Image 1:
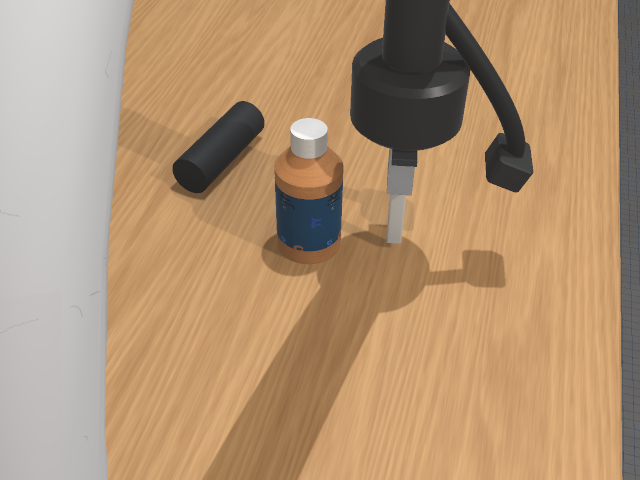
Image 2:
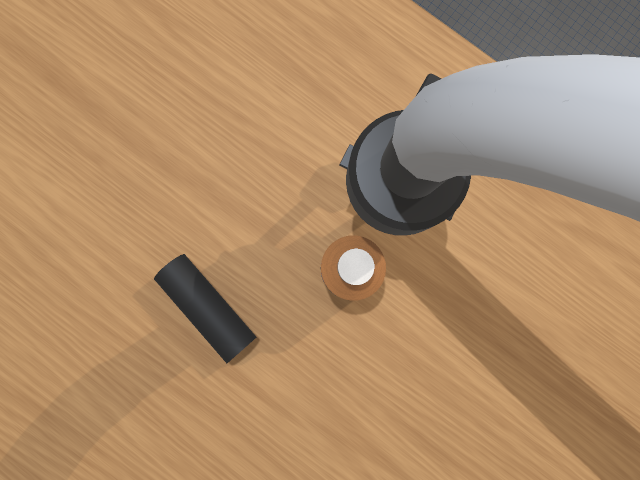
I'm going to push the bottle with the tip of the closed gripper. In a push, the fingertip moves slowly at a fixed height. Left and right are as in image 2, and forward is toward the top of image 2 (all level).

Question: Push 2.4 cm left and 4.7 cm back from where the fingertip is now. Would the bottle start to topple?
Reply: No
